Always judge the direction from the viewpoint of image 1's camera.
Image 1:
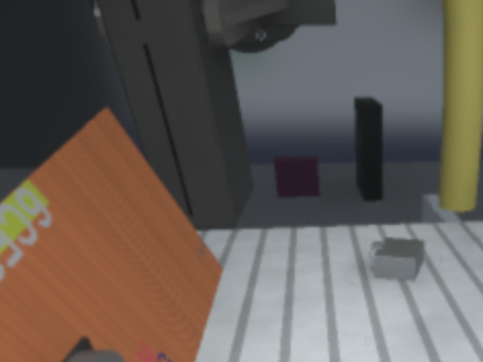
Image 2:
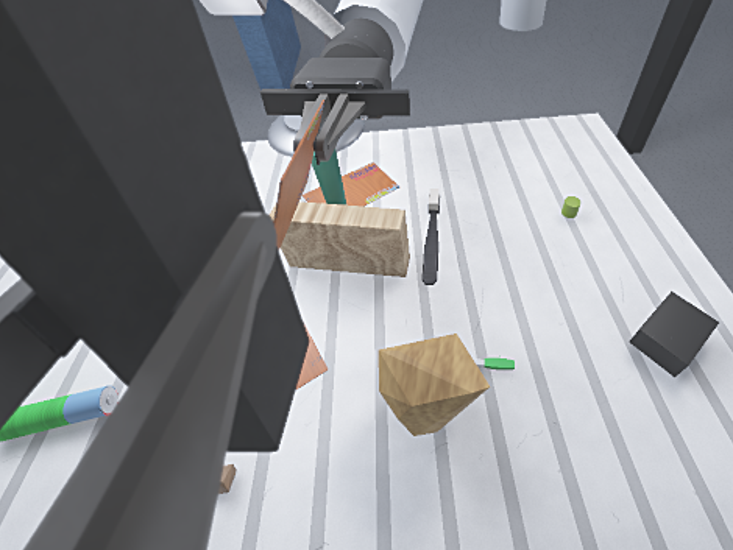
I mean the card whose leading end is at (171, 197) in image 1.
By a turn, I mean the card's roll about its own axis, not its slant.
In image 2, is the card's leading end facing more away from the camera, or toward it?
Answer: toward

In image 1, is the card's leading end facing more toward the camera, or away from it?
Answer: away

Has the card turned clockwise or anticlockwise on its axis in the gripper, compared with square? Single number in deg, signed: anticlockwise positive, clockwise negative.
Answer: 20
